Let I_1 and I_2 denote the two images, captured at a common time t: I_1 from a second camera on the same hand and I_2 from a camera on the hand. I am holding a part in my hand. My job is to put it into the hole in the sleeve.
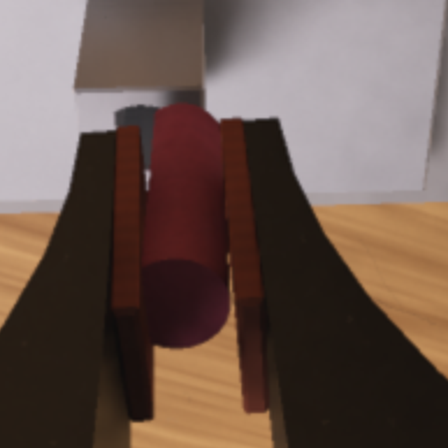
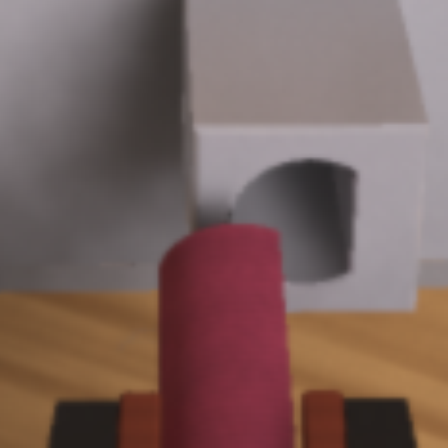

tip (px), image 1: (181, 141)
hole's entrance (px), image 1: (142, 139)
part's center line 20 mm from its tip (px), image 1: (178, 237)
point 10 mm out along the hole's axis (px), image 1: (138, 197)
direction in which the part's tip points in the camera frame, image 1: [0.01, -0.38, 0.93]
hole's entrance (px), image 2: (307, 225)
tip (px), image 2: (234, 272)
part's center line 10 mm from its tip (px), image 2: (242, 422)
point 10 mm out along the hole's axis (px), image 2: (322, 344)
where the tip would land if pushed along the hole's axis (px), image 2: (232, 245)
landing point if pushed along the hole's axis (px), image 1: (182, 127)

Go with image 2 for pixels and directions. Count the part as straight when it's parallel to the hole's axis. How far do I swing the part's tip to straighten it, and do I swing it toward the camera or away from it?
12°, away from the camera

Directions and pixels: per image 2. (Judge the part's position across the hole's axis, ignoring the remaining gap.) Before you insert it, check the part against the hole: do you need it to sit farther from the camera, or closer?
Closer

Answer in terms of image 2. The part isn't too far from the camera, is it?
Yes, it is.

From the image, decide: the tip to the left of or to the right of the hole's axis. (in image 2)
left

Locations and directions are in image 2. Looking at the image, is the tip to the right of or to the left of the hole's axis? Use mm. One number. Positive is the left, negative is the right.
5.0
